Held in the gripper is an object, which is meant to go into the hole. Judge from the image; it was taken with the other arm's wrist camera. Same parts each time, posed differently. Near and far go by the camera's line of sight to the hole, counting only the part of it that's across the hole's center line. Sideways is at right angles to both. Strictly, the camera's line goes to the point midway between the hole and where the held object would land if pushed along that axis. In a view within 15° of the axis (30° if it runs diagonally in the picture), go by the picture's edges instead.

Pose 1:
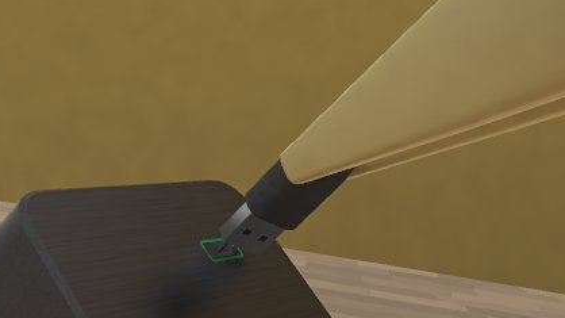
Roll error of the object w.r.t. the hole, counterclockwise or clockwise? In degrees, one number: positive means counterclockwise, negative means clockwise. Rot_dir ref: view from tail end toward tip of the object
-28
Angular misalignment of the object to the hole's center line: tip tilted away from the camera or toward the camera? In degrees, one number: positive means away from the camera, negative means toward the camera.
0
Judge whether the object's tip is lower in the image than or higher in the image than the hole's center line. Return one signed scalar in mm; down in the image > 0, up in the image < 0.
1.8
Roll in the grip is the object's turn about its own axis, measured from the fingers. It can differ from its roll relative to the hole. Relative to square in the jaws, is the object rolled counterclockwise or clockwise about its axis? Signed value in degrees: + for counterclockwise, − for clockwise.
-28
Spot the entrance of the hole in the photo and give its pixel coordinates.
[221, 249]
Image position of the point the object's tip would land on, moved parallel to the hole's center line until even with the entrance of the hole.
[232, 249]
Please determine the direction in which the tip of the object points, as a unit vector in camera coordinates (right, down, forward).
[-0.59, 0.67, 0.46]

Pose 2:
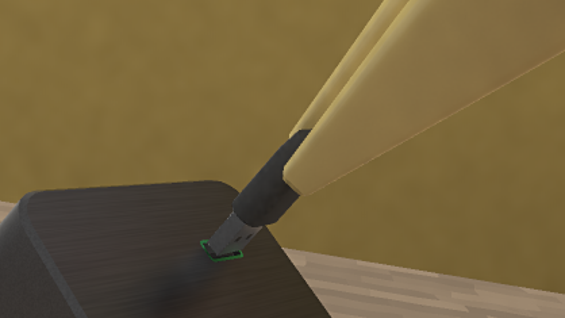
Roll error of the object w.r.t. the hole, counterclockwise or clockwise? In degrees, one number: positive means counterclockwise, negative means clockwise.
4
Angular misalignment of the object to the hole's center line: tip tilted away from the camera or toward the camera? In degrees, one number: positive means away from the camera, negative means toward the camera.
-2
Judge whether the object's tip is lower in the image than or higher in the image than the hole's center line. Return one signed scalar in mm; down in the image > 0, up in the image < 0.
-0.1
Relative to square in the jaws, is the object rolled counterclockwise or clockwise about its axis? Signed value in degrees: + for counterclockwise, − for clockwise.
-30
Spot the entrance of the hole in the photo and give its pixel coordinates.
[221, 249]
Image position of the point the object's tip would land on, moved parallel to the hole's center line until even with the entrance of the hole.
[221, 248]
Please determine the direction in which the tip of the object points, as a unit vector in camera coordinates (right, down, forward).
[-0.56, 0.71, 0.42]

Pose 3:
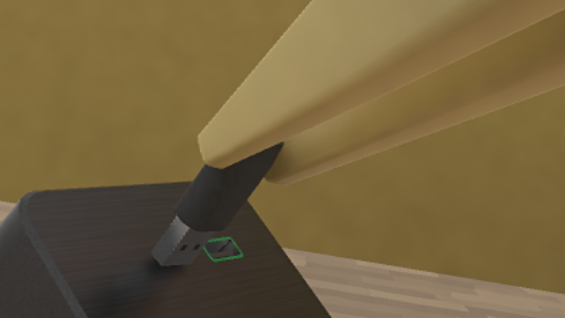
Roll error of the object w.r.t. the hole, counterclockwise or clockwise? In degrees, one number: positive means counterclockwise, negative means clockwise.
-1
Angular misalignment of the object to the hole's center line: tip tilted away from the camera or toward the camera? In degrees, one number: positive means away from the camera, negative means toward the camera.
-8
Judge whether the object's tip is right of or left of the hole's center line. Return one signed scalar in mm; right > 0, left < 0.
-7.0
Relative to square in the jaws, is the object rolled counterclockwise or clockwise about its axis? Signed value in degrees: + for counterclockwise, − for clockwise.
11
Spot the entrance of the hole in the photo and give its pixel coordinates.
[221, 249]
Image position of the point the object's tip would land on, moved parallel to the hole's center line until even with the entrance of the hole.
[167, 262]
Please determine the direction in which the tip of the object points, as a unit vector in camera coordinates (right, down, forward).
[-0.53, 0.78, 0.32]

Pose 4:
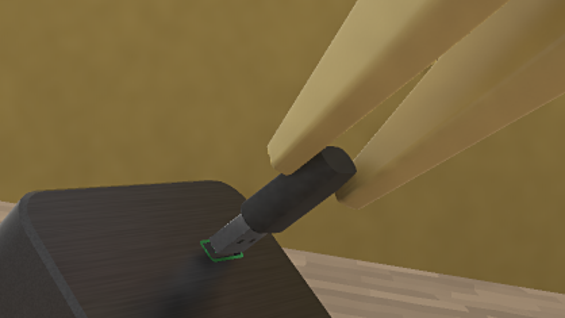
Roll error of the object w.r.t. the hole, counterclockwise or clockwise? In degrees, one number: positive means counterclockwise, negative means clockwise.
-1
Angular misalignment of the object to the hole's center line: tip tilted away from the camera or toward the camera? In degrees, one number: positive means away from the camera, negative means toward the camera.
-1
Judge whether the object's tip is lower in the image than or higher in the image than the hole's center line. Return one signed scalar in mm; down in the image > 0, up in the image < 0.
0.0
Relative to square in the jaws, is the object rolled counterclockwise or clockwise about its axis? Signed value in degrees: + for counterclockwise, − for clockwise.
31
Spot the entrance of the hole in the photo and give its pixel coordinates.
[221, 249]
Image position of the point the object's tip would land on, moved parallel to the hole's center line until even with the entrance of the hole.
[219, 251]
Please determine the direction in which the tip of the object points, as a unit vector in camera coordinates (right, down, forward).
[-0.67, 0.59, 0.45]

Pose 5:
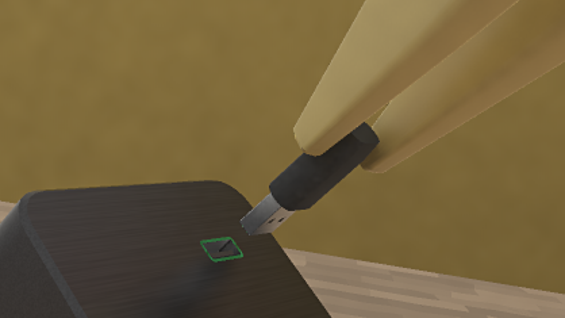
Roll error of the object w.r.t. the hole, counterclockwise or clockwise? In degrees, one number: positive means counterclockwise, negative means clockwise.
2
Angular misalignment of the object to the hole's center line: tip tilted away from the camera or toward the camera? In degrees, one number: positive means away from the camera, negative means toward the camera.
-3
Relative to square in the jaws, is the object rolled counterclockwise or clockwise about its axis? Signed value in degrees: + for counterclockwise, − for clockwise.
21
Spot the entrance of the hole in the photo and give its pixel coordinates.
[221, 249]
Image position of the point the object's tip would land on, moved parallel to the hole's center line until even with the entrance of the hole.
[235, 247]
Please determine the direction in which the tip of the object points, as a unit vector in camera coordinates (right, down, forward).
[-0.63, 0.65, 0.42]

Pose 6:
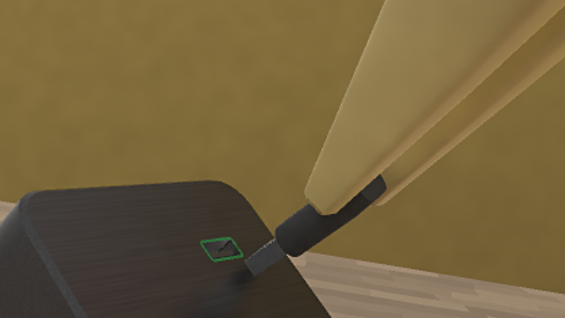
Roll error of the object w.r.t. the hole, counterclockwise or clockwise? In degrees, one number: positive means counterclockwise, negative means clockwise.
16
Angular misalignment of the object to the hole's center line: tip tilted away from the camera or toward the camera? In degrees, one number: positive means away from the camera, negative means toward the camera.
4
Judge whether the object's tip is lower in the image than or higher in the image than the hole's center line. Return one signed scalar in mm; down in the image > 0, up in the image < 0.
8.5
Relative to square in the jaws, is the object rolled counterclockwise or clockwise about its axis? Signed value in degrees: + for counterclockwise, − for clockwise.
15
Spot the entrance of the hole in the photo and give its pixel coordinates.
[221, 249]
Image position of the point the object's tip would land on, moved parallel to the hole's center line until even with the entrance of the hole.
[250, 269]
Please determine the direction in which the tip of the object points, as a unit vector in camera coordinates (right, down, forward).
[-0.64, 0.56, 0.53]

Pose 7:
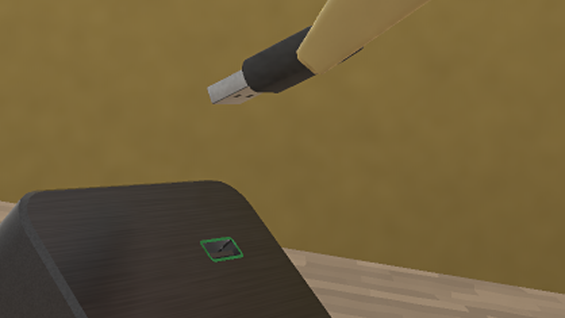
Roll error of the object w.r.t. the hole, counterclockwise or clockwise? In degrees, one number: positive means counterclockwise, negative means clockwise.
1
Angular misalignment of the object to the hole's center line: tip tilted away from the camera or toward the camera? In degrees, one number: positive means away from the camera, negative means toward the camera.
8
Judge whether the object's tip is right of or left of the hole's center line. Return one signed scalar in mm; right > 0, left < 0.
-25.9
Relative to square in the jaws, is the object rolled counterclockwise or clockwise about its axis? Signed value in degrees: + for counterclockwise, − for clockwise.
-26
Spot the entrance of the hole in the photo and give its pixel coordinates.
[221, 249]
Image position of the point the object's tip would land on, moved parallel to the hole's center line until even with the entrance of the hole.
[163, 162]
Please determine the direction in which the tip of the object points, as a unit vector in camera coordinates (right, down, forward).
[-0.73, 0.37, 0.58]

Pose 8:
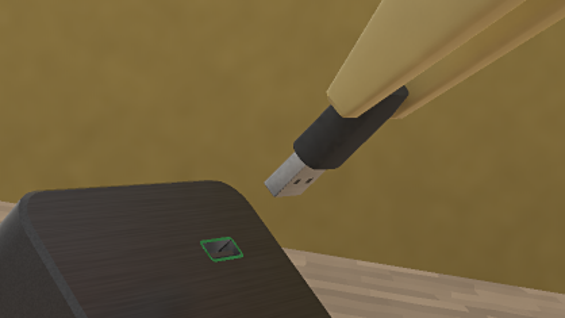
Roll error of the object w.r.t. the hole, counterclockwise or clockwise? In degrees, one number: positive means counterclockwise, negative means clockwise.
0
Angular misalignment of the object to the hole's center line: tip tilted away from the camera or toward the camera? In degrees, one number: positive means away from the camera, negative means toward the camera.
0
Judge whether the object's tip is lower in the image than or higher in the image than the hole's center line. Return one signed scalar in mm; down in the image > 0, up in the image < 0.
0.0
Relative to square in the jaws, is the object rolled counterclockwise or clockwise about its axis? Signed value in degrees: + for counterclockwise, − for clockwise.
0
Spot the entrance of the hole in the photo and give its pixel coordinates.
[221, 249]
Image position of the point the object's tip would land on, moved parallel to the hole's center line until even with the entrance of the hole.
[221, 249]
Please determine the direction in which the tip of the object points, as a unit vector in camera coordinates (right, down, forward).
[-0.59, 0.67, 0.46]
